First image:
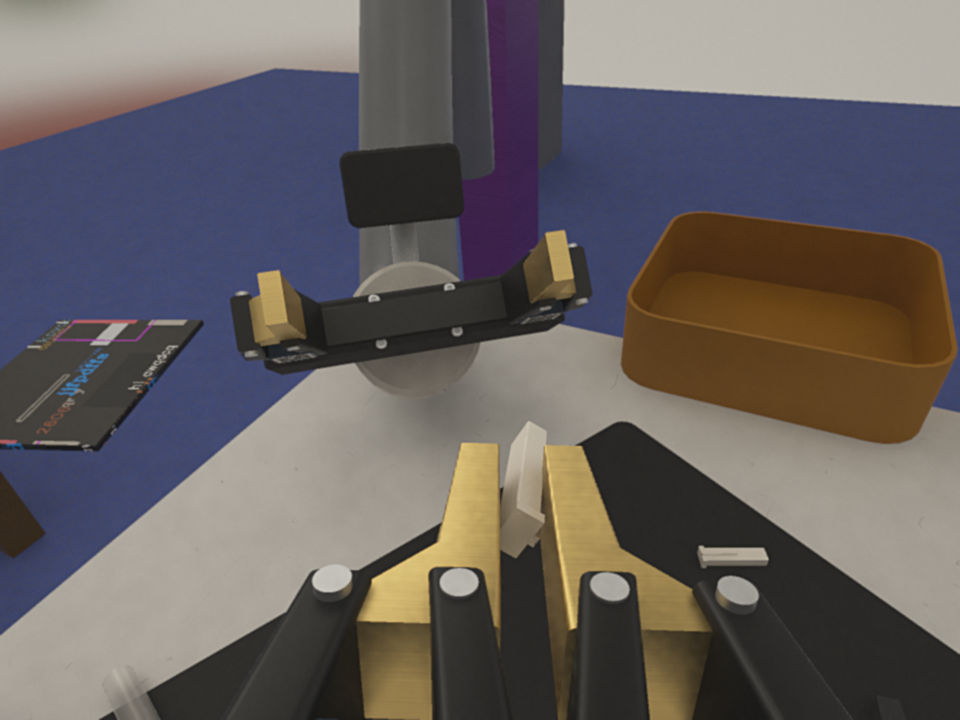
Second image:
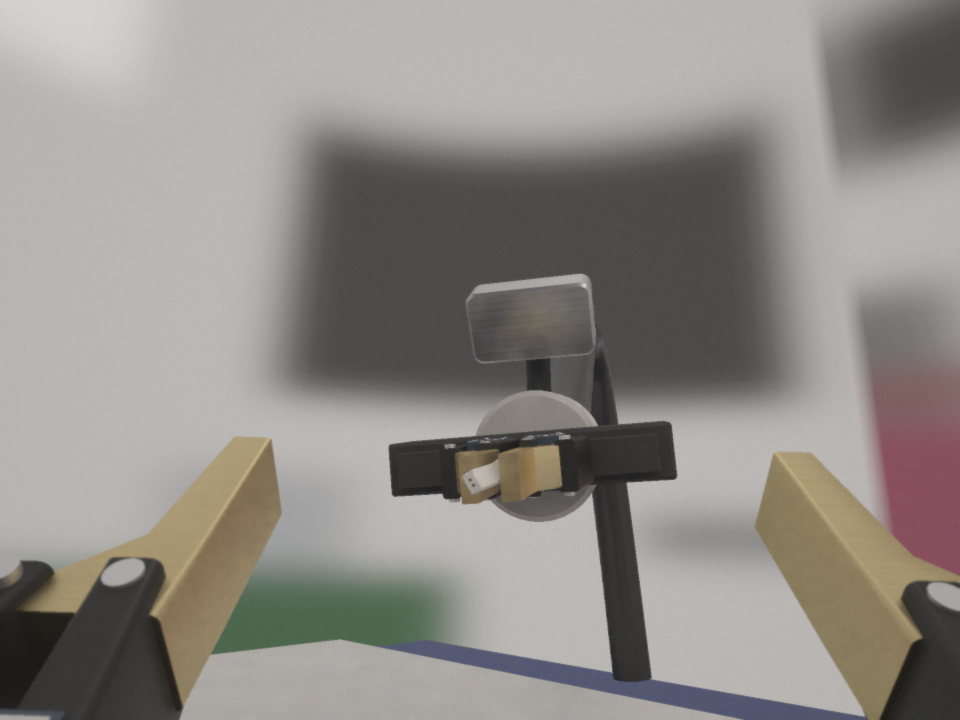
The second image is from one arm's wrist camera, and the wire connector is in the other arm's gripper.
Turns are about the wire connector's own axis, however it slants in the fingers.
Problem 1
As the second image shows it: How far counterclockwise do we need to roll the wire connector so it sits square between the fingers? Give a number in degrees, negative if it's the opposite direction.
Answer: -29

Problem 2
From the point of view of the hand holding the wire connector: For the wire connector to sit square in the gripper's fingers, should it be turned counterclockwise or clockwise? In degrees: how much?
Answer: Counterclockwise, 29°

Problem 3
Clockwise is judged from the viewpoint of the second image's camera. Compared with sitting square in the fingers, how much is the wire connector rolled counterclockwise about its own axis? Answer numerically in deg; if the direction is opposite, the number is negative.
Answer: 29
